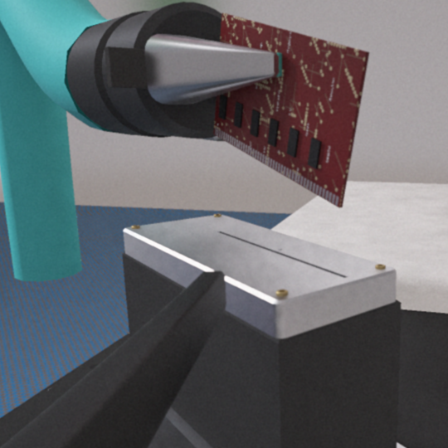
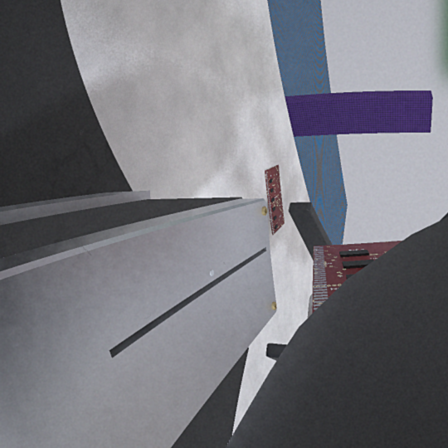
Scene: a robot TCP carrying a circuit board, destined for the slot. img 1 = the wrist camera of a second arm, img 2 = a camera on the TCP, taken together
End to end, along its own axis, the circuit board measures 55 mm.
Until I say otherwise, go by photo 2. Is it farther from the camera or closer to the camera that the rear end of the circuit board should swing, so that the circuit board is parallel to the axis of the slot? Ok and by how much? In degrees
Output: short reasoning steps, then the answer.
If it were straight, the circuit board would be seen about 75° from end-on
It's seen about 88° from end-on
Its rear end leans 88 - 75 = 13° farther from the camera, so its leading end points closer to the camera
=> closer, 13°
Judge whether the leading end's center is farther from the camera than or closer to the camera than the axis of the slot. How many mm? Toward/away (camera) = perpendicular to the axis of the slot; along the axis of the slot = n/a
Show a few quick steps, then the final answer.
Photo 2: leading end at (312, 288), slot at (213, 283)
Photo 1: leading end at (269, 166), slot at (272, 250)
Let g be the gap along the axis, d the offset away from photo 2's camera, and s the offset downward in photo 2
s ≈ -0.5 mm
In photo 2 it looks 27.6 mm out along the axis: 0.85 g + 0.53 d = 27.6
In photo 1 it looks 36.0 mm out along the axis: 0.97 g - 0.26 d - 0.05 s = 36.0
Solving: g = 35.7 mm, d = -5.2 mm
=> closer, 5.2 mm
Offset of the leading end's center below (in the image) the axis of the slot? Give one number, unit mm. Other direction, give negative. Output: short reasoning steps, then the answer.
Leading end at (312, 288), slot at (213, 283)
Gap along the axis ≈ 35.9 mm
Pushed straight in, it lands at (204, 281)
Its miss has a component of 1.7 px up in the image
Scale that way ≈ 3.12 px/mm
Offset = 1.7 / 3.12 = 0.5 mm
=> -0.5
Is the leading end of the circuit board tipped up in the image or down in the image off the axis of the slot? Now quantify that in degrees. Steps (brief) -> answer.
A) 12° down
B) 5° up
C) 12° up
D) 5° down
Leading end at (312, 288)
10 mm back along its center line: (347, 285)
If it were straight, that would be at (347, 288)
The difference has a component of 3.2 px up in the image
At about 3.55 px/mm, that's 3.2 / 3.55 = 0.9 mm
Its rear end leans asin(0.9 / 10) = 5° that way, so its leading end points down in the image
=> D
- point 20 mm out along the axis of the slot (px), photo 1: (271, 205)
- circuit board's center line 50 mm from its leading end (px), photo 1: (283, 43)
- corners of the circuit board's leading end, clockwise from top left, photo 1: (215, 136), (219, 136), (338, 205), (334, 205)
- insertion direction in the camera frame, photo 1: [-0.01, 0.97, 0.23]
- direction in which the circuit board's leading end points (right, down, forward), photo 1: [-0.16, 0.91, 0.39]
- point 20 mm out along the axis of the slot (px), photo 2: (267, 288)
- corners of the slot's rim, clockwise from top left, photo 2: (115, 346), (264, 247), (264, 252), (118, 353)
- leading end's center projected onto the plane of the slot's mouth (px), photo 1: (271, 247)
